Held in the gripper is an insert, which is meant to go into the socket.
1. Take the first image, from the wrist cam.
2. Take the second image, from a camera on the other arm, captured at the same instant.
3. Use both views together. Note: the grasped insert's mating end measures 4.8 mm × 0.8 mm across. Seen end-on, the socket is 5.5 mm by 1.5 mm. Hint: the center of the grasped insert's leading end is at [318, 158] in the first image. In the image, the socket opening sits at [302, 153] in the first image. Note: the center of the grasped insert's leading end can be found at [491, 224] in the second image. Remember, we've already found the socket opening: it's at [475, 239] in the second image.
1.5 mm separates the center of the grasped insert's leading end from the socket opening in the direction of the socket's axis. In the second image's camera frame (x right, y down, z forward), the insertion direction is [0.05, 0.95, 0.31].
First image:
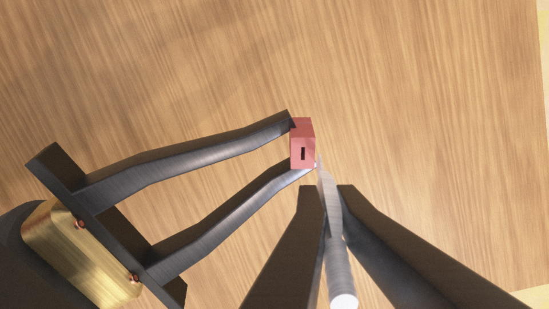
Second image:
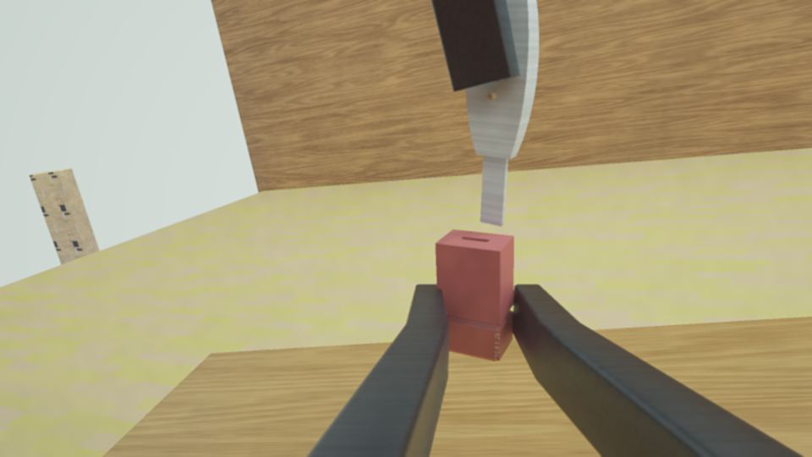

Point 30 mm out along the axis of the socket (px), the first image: [309, 197]
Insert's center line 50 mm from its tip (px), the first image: [336, 260]
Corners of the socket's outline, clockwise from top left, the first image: [301, 147], [305, 146], [304, 160], [300, 160]
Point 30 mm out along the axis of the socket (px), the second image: [473, 76]
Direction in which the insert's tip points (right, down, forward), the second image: [0.00, 0.94, 0.35]
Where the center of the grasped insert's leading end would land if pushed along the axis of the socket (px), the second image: [491, 231]
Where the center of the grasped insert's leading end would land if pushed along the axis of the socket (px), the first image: [317, 157]

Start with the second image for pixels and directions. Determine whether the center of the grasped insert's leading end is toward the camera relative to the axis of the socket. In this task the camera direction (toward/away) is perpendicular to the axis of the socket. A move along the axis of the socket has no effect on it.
No

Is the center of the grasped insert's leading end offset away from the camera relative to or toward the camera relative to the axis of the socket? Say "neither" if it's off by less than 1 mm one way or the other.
Away

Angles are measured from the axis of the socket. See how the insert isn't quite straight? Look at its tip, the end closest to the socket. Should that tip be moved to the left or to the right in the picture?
Right

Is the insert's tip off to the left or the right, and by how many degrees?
The left, 3°

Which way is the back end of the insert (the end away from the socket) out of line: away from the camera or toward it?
Toward it

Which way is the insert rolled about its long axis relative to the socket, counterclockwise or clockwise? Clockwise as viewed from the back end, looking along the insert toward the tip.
Clockwise
